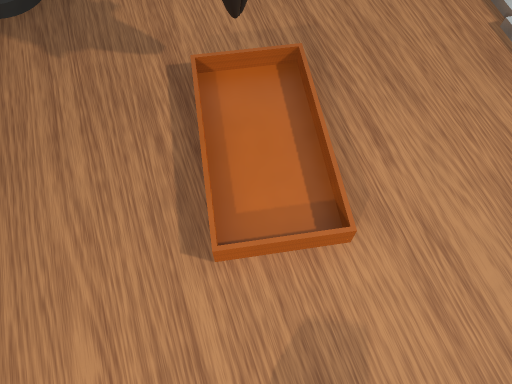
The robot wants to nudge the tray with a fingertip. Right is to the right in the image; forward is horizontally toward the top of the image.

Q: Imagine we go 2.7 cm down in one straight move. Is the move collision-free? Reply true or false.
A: true
